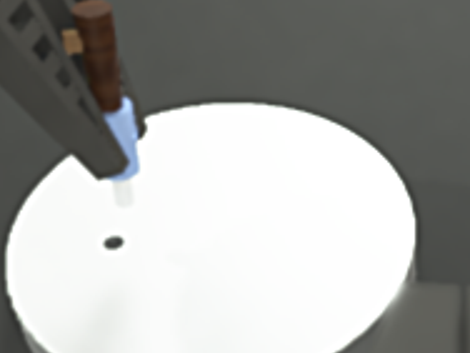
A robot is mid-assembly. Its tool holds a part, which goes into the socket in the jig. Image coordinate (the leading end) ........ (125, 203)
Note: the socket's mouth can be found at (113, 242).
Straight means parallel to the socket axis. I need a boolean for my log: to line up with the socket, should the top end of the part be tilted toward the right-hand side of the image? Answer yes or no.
no
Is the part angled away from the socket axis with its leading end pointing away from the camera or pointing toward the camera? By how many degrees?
Toward, 10°
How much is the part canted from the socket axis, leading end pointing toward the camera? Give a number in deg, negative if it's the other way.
10
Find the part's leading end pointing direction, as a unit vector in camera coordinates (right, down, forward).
[-0.02, 0.76, 0.65]
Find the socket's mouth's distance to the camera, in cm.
27.6 cm
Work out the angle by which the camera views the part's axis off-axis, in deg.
58°
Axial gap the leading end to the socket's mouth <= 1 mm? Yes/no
No
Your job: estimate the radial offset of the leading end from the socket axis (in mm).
4.2 mm
